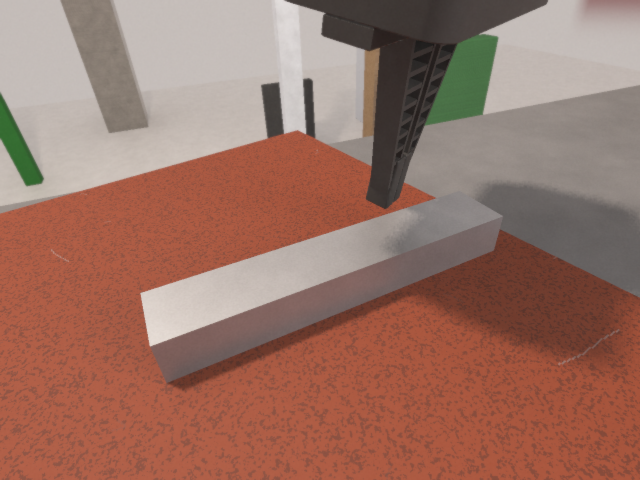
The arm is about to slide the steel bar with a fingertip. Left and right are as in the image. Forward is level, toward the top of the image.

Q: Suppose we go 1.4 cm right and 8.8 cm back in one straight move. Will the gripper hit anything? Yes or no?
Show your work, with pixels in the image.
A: Path of the gripper's tip: [382, 198] to [460, 329]
Height above the table: 1.5 cm to 1.5 cm
After 1.0 cm, a finger hits the steel bar at [393, 212].
Answer: Yes
